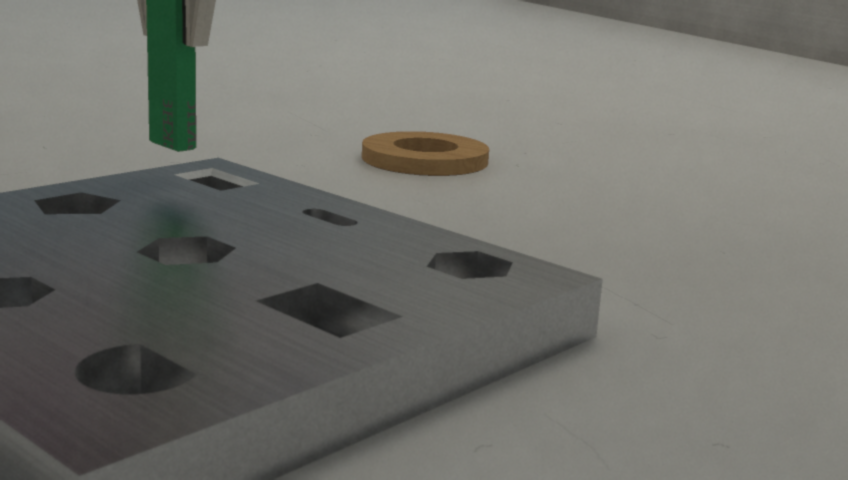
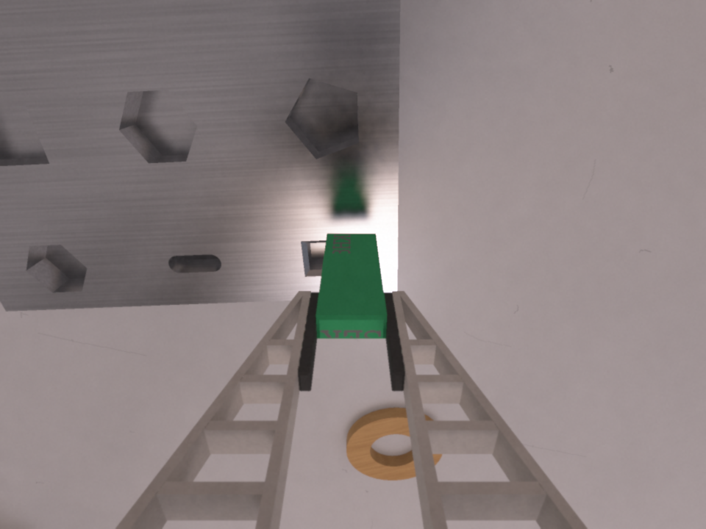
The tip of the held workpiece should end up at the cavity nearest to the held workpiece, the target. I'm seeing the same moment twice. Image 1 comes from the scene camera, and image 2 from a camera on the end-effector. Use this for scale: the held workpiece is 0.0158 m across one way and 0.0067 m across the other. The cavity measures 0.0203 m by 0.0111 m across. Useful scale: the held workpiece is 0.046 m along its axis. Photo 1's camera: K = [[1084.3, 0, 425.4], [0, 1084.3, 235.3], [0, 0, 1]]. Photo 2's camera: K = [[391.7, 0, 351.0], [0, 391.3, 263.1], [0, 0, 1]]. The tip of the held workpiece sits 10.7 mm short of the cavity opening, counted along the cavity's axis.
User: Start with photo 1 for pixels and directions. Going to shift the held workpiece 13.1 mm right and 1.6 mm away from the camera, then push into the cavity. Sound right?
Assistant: Not yet. Roll the held workpiece 2.6° counterclockwise, as seen from its rear end. Then make that move, and guide it straight in.
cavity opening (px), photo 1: [216, 179]
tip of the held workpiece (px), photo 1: [172, 146]
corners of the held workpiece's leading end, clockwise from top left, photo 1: [152, 142], [167, 140], [192, 149], [178, 151]
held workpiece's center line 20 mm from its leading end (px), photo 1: [171, 81]
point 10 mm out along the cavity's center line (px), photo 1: [216, 147]
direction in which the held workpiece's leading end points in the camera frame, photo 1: [-0.05, 0.95, 0.30]
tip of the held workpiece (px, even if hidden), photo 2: [351, 241]
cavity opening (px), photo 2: [335, 258]
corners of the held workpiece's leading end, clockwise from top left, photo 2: [329, 234], [373, 234], [373, 248], [329, 248]
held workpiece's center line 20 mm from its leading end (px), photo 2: [351, 271]
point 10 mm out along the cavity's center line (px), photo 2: [334, 271]
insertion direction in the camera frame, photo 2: [0.00, -0.48, 0.88]
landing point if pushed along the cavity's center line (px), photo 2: [351, 228]
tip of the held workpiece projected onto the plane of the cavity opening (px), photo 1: [173, 180]
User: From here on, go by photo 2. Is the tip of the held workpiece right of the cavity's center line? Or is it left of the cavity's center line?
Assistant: right
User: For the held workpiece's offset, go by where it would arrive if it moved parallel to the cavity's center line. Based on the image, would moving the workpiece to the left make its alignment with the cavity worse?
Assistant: No
